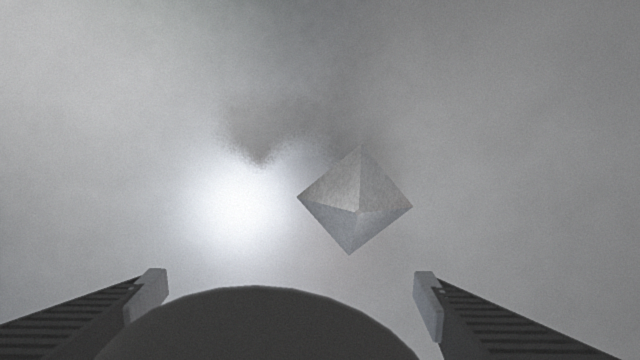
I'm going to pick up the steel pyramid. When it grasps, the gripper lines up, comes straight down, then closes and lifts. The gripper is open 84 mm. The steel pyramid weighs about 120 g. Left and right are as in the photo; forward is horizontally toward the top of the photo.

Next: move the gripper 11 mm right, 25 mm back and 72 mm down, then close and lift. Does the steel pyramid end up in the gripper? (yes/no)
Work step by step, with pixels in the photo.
Open fingertips: (247, 254) and (396, 256)
Their height above the table: 10 mm
Way in: clear.
Between the pads: nothing. They close 5 mm short of it.
Answer: no

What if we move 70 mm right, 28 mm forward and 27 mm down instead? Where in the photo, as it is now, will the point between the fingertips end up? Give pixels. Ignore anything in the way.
(470, 184)

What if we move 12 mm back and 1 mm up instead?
(291, 316)
